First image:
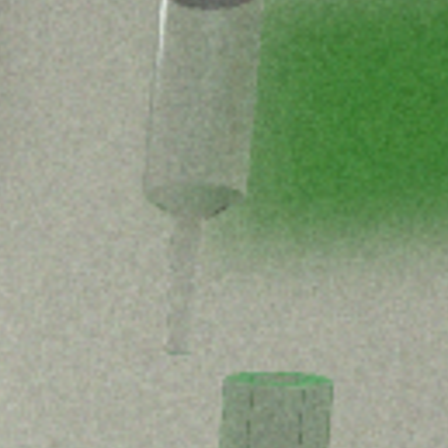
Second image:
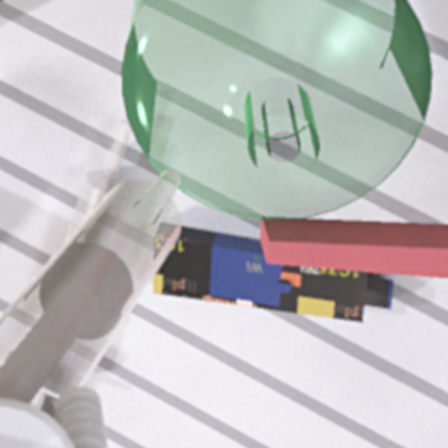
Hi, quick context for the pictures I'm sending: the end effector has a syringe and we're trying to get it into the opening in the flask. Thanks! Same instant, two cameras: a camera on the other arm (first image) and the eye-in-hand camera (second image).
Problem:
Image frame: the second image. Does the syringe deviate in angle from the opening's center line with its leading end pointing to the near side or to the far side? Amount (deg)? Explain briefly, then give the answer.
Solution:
Leading end at x=171, y=178
50 mm back along its center line: x=88, y=288
If it were straight, that would be at x=162, y=327
The difference has a component of 34.4 px to the near side
At about 6.18 px/mm, that's 34.4 / 6.18 = 5.6 mm
Its back end leans asin(5.6 / 50) = 6° that way, so its leading end points to the far side
Answer: 6° to the far side

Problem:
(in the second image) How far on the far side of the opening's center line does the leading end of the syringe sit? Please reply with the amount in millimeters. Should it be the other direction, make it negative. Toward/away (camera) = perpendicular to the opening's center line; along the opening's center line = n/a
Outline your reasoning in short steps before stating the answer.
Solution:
The second image: leading end at x=171, y=178, opening at x=283, y=147
The first image: leading end at x=178, y=354, opening at x=278, y=378
Let g be the gap along the axis, d the offset away from the second image's camera, and s the offset to the right in the second image
s ≈ -20.3 mm
In the second image it looks 3.0 mm out along the axis: 0.4 g + 0.91 d + 0.11 s = 3.0
In the first image it looks 2.8 mm out along the axis: 0.99 g - 0.06 d - 0.13 s = 2.8
Solving: g = 0.5 mm, d = 5.5 mm
Answer: 5.5

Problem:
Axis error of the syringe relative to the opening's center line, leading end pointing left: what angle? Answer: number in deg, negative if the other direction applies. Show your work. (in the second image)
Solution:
Leading end at x=171, y=178
50 mm back along its center line: x=88, y=288
If it were straight, that would be at x=162, y=327
The difference has a component of 72.0 px left
At about 6.98 px/mm, that's 72.0 / 6.98 = 10.3 mm
Its back end leans asin(10.3 / 50) = 12° that way, so its leading end points right
Answer: -12
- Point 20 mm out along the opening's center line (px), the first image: x=291, y=206
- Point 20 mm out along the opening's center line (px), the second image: x=291, y=196
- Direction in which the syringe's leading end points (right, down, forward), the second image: [0.37, -0.19, 0.91]
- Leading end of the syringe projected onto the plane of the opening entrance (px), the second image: x=171, y=177
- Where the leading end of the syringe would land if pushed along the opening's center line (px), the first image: x=178, y=358
